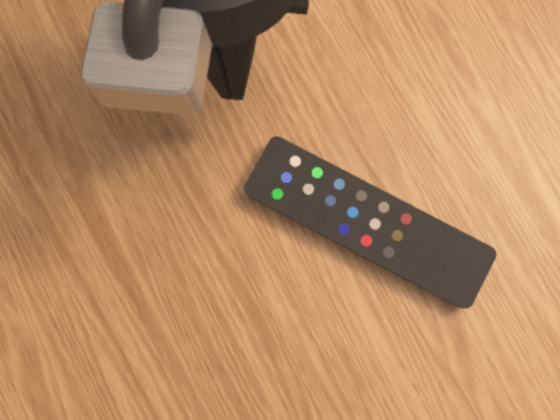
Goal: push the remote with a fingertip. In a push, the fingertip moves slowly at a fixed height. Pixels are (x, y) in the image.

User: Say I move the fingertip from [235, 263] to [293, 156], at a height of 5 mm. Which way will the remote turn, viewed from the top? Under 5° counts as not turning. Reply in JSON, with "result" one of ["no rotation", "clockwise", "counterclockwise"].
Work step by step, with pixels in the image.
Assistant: In the image, it goes mostly up.
The center of mass is at [369, 222].
The push's line passes left of the center of mass.
Pushing up, left of the center of mass, turns it clockwise.
Answer: {"result": "clockwise"}
